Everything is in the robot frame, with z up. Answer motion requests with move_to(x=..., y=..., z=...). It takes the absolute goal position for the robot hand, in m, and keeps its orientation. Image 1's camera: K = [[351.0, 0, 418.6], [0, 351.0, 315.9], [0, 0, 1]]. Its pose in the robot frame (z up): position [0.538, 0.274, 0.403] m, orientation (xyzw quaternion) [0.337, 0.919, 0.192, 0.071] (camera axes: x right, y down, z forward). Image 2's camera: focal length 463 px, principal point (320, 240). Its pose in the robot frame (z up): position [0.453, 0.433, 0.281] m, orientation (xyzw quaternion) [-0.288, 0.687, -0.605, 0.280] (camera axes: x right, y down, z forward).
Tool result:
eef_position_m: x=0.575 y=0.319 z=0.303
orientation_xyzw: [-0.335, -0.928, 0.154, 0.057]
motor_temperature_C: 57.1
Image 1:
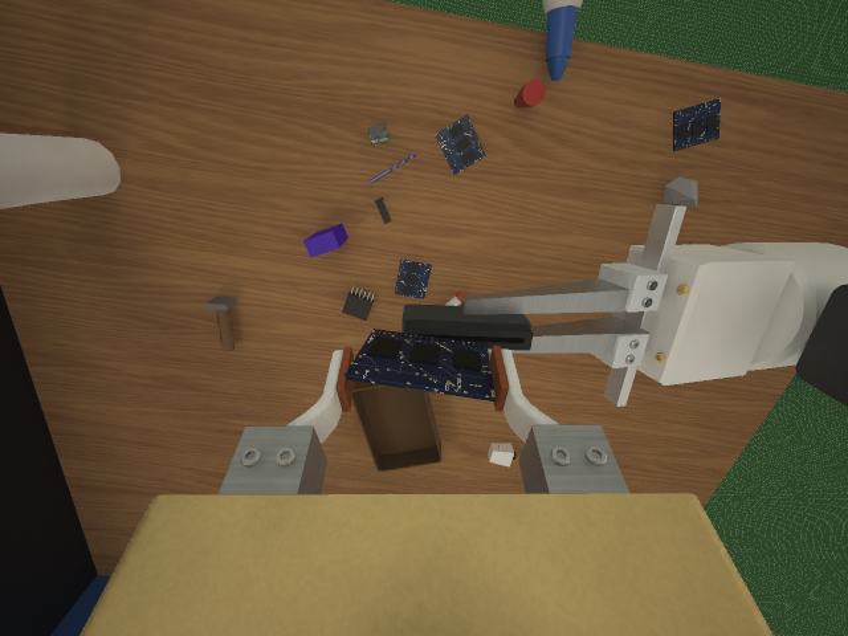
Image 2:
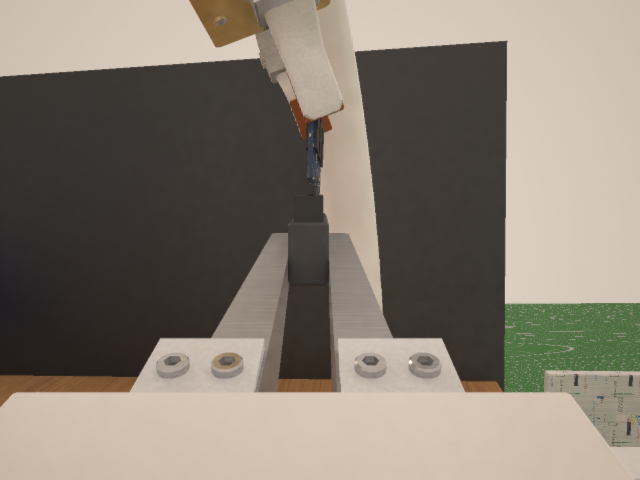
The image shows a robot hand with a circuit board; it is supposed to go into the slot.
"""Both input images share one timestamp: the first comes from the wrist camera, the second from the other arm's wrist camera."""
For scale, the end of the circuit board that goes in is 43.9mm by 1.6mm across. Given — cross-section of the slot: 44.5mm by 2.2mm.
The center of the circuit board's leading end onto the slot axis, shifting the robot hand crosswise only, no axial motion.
move_to(x=0.564, y=0.330, z=0.303)
